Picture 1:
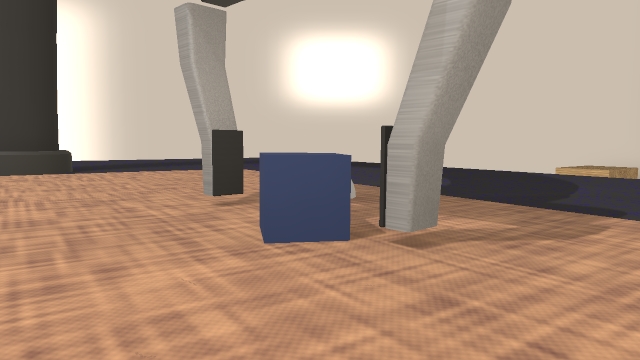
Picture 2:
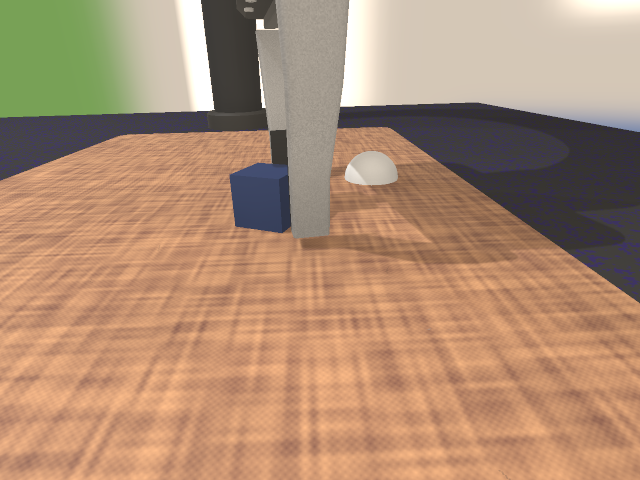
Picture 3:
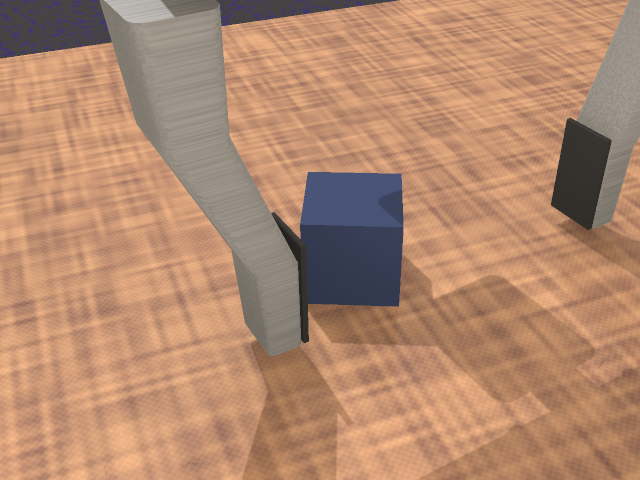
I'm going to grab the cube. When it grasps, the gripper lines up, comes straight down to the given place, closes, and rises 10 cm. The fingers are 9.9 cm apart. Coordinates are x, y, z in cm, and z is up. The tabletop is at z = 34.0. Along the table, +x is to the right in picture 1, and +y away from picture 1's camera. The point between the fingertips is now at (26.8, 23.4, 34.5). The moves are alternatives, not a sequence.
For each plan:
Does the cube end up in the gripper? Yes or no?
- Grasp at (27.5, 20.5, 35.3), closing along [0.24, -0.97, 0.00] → Yes
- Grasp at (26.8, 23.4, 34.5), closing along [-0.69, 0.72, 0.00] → No
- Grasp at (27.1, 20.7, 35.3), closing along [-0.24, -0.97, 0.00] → Yes
